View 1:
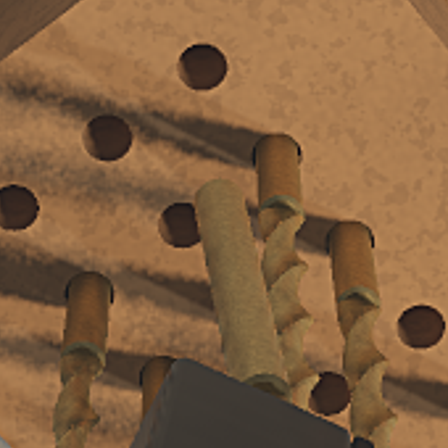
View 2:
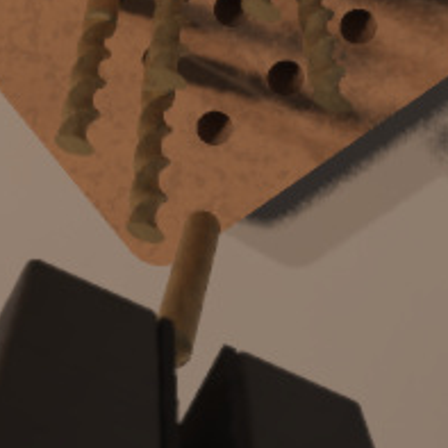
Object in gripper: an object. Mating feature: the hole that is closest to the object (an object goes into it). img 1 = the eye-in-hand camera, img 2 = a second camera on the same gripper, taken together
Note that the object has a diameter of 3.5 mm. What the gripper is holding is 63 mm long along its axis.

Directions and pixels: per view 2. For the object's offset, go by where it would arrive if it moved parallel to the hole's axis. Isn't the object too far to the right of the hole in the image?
No

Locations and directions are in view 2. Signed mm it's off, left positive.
1 mm

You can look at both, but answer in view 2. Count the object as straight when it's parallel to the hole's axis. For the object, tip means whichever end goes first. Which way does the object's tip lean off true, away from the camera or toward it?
Away

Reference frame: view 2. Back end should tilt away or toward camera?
away

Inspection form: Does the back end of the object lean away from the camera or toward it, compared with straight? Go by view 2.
The back end leans 2° toward the camera.

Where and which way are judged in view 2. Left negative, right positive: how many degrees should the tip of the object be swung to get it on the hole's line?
-5°

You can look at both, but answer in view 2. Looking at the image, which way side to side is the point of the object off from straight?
Right

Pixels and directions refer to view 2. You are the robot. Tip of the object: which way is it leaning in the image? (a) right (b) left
a
